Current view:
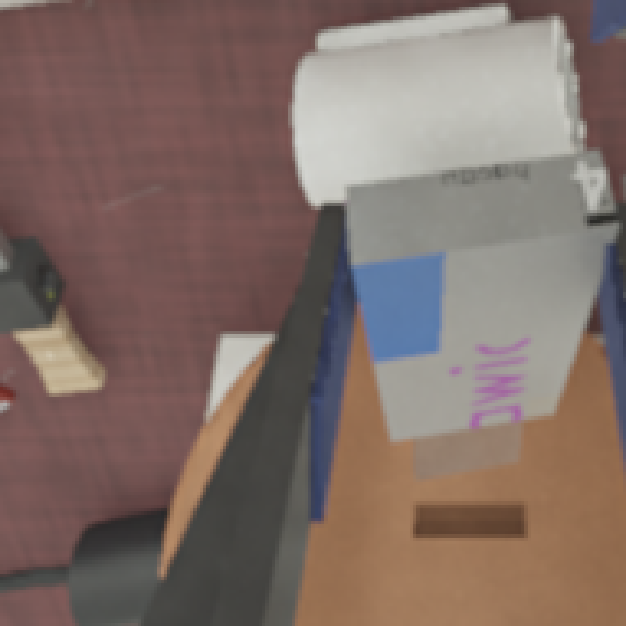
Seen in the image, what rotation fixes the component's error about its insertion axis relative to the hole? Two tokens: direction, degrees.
clockwise 10

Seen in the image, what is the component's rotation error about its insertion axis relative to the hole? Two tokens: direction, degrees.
anticlockwise 10

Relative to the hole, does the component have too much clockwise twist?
No.

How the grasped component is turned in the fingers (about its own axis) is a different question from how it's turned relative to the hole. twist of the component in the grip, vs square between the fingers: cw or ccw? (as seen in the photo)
ccw

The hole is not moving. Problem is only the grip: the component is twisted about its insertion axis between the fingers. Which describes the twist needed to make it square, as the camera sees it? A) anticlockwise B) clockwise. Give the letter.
B

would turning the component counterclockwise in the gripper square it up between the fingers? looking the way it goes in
no

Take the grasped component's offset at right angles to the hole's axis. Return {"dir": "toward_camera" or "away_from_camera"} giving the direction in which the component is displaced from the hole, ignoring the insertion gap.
{"dir": "toward_camera"}

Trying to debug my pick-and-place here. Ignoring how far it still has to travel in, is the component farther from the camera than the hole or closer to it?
Closer

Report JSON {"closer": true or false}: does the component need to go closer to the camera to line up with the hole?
{"closer": false}

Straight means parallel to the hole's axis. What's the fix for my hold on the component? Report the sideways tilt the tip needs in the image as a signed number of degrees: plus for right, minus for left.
2°

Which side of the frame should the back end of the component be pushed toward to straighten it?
Left

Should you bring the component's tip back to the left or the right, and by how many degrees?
The right, 2°
